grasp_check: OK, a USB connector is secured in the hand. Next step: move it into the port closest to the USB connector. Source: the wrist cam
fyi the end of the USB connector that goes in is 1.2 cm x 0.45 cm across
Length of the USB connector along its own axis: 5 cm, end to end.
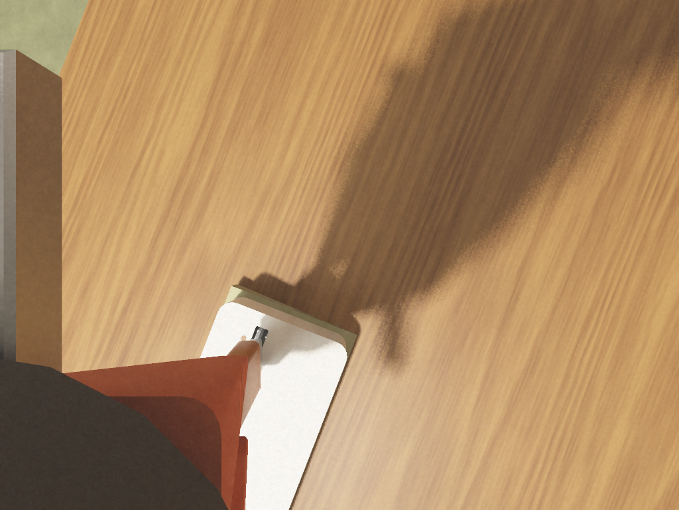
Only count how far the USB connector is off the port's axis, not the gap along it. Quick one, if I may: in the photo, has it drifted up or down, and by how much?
Down, 4 mm

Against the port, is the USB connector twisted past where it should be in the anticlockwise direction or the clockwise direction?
anticlockwise

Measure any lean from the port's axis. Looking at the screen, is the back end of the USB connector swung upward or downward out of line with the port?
downward

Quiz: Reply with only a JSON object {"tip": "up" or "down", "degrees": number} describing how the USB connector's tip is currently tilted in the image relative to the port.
{"tip": "up", "degrees": 5}
